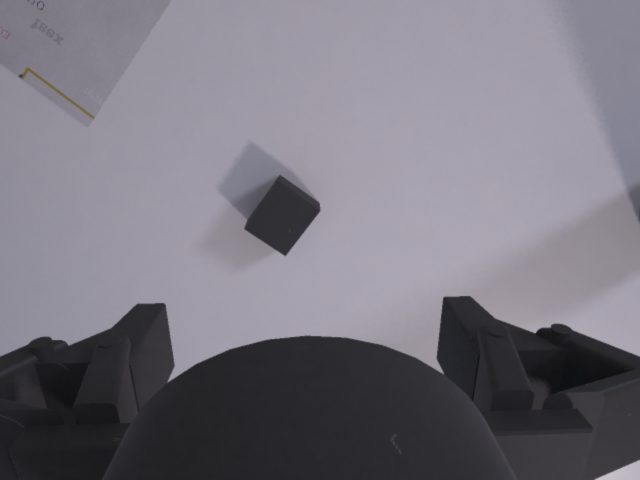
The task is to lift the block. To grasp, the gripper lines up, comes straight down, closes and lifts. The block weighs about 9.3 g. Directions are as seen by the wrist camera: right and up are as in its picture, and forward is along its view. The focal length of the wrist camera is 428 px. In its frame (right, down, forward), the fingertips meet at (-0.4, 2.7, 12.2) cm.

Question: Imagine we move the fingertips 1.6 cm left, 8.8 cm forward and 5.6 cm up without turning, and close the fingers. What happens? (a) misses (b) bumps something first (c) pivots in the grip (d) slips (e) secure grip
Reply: d
